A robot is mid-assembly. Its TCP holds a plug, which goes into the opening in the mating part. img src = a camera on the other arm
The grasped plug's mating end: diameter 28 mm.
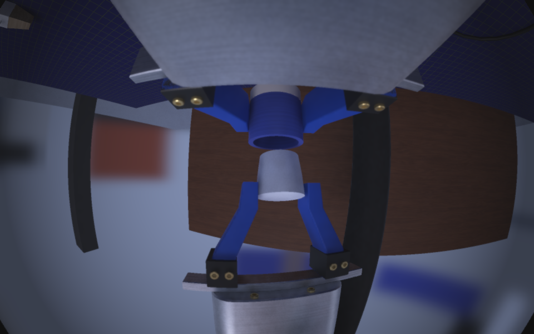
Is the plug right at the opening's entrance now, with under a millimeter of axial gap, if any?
no

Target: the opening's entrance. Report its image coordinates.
(275, 143)

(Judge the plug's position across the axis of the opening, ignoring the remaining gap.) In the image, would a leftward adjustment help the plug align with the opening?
Yes

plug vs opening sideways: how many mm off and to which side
2.0 mm, right

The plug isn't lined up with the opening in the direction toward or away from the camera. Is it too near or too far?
Too far

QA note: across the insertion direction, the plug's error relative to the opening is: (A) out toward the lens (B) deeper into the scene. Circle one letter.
B

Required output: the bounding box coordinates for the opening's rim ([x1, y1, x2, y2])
[253, 135, 298, 148]

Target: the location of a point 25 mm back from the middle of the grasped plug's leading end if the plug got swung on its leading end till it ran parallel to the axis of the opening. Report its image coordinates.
(279, 196)

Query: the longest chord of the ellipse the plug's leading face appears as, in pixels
38 px

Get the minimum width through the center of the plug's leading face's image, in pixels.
15 px

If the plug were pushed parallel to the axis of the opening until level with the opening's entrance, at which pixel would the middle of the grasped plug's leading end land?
(278, 146)

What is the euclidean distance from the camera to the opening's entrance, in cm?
11.9 cm

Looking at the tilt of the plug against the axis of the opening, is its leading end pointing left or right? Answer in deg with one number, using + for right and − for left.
-2

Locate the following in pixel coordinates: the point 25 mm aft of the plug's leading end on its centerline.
(280, 195)

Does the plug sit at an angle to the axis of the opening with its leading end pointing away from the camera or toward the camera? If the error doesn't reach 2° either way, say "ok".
away

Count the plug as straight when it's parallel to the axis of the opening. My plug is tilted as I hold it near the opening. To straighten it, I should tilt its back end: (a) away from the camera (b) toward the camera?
a

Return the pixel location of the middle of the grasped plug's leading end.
(279, 157)

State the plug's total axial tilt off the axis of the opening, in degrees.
11°
